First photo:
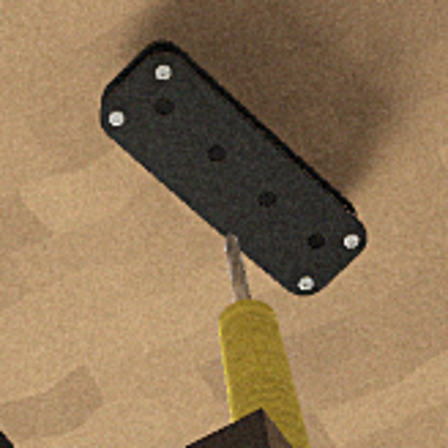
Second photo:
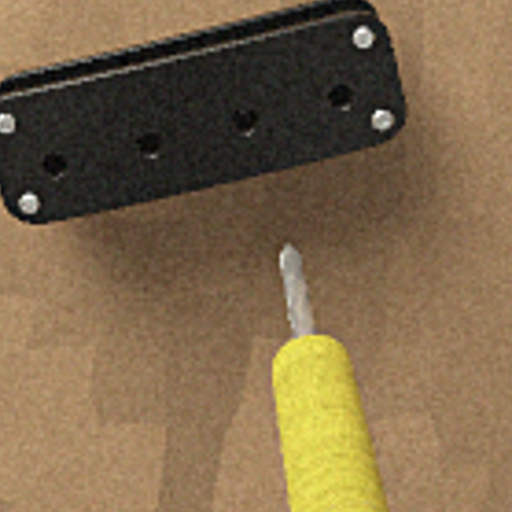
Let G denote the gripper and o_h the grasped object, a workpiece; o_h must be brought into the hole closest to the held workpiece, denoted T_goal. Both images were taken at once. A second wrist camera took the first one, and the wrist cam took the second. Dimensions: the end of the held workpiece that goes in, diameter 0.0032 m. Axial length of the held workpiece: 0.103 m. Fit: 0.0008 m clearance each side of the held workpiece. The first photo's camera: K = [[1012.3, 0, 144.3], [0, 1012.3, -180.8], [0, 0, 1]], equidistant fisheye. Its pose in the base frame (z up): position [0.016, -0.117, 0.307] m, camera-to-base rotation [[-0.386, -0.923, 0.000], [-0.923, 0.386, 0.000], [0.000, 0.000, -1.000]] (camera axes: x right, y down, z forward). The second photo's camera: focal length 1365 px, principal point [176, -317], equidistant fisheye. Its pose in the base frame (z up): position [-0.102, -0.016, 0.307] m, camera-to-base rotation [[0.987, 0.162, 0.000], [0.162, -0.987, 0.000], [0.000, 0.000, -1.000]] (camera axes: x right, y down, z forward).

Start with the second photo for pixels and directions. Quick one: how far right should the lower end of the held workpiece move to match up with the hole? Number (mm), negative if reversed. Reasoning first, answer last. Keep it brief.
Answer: Tip at [287, 245], hole at [244, 122]
Gap along the axis ≈ 62.1 mm
Pushed straight in, it lands at [263, 122]
Its miss has a component of 18.1 px right
Scale that way ≈ 5.03 px/mm
Offset = 18.1 / 5.03 = 3.6 mm
Answer: -3.6
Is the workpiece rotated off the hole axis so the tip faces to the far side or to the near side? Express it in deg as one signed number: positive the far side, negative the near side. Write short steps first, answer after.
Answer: Tip at [287, 245]
50 mm back along its center line: [318, 403]
If it were straight, that would be at [318, 403]
The difference has a component of 0.0 px to the near side
At about 6.74 px/mm, that's 0.0 / 6.74 = 0.0 mm
Its back end leans asin(0.0 / 50) = 0° that way
Answer: 0
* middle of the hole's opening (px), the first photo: [217, 153]
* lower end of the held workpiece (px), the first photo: [229, 233]
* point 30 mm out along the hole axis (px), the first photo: [225, 193]
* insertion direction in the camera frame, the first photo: [0.00, 0.00, 1.00]
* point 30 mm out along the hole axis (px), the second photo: [252, 174]
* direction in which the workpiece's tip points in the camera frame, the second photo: [0.00, 0.00, 1.00]
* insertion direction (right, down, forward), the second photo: [0.00, 0.00, 1.00]
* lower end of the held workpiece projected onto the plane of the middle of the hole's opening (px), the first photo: [210, 142]
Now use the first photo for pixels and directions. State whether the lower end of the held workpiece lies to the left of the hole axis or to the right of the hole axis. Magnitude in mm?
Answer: left, 1.1 mm
